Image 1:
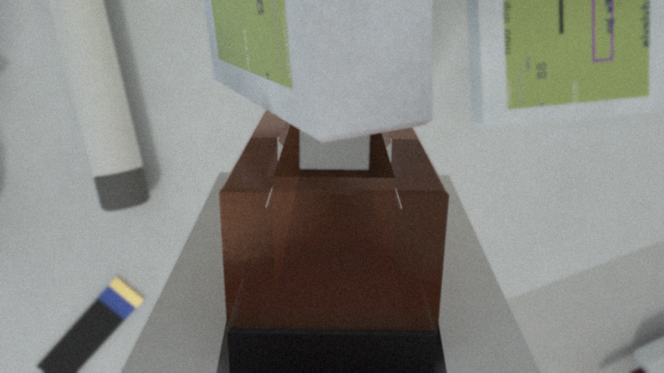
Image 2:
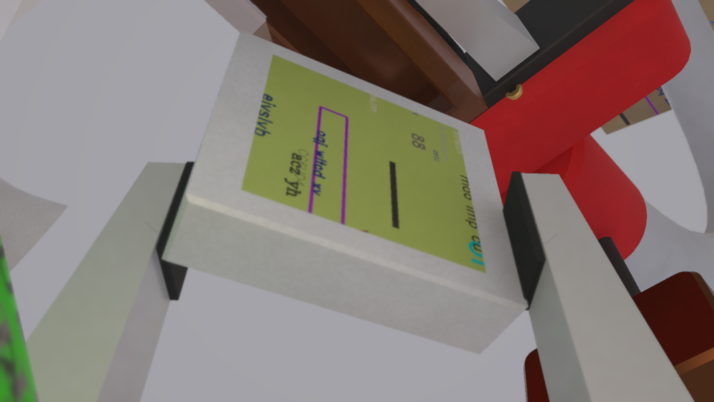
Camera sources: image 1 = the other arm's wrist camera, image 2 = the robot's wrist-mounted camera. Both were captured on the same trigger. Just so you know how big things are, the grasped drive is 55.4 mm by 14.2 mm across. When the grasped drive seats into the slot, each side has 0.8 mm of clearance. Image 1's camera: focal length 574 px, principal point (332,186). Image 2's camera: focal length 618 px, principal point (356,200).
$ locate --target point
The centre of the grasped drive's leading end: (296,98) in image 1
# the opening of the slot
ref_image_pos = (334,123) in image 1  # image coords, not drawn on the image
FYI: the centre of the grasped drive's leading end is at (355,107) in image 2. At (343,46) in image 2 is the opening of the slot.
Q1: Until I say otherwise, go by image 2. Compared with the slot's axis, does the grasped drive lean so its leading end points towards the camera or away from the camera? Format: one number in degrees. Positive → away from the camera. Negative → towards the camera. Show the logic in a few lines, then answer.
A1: If it were straight, the grasped drive would be seen about 30° from end-on
It's seen about 32° from end-on
Its back end leans 32 - 30 = 2° away from the camera, so its leading end points towards the camera
Answer: -2

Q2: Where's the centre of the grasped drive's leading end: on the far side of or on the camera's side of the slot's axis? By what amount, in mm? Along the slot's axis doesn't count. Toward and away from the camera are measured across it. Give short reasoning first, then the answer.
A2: Image 2: leading end at (355,107), slot at (343,46)
Image 1: leading end at (296,98), slot at (334,123)
Let g be the gap along the axis, d the offset away from image 2's camera, and s the offset to the right in image 2
s ≈ 1.5 mm
In image 2 it looks 12.9 mm out along the axis: 0.41 g + 0.91 d - 0.01 s = 12.9
In image 1 it looks 3.8 mm out along the axis: 0.97 g - 0.18 d - 0.14 s = 3.8
Solving: g = 6.2 mm, d = 11.4 mm
Answer: 11.4 mm to the far side

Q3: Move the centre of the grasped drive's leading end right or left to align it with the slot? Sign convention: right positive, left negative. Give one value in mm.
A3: -1.5

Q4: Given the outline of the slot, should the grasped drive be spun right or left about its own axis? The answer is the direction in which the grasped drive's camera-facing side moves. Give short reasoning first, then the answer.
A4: Across its leading end, its midline runs from (234,59) to (463,150)
Matched to the slot, that would run from (260,19) to (432,180)
So it's rolled about 23° left
Answer: Right

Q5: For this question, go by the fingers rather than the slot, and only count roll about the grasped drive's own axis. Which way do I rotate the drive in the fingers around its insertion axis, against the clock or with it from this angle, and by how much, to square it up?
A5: Against the clock, 23°

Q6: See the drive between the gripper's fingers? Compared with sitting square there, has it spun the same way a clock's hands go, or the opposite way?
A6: It has spun the same way as a clock's hands, by 23°.

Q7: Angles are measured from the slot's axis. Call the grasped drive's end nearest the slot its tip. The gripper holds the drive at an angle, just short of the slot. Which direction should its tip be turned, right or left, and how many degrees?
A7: Left, 3 degrees

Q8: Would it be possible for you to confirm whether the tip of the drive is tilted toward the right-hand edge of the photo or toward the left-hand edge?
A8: It is tilted toward the right-hand edge.
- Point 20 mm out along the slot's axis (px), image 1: (336,2)
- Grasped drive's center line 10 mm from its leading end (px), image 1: (290,31)
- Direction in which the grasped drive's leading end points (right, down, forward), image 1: [0.07, 0.94, 0.33]
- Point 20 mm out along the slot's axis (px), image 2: (346,91)
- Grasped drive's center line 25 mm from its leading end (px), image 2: (353,181)
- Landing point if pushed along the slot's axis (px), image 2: (353,93)
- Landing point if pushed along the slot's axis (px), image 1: (296,137)
